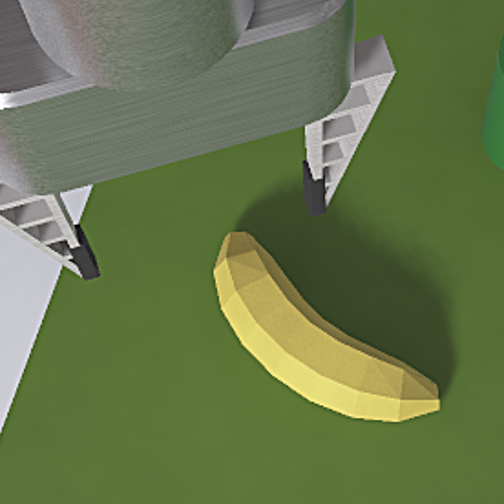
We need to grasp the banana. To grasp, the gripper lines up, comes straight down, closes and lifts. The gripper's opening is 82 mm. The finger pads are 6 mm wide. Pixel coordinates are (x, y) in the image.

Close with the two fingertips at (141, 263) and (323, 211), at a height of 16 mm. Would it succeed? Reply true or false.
false
